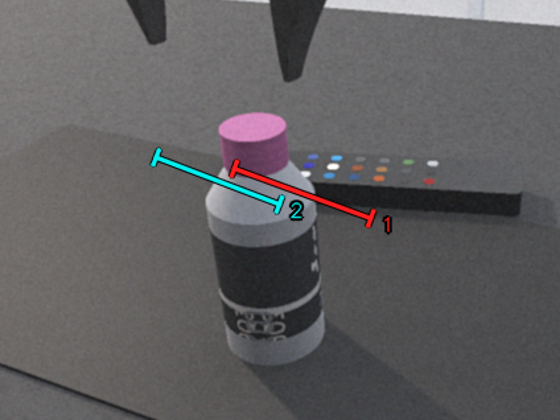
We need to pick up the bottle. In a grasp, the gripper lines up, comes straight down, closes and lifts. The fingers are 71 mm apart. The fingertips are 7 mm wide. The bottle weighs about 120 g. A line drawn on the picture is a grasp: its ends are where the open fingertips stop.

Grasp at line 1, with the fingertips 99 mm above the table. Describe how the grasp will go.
A finger hits the bottle on the way in.
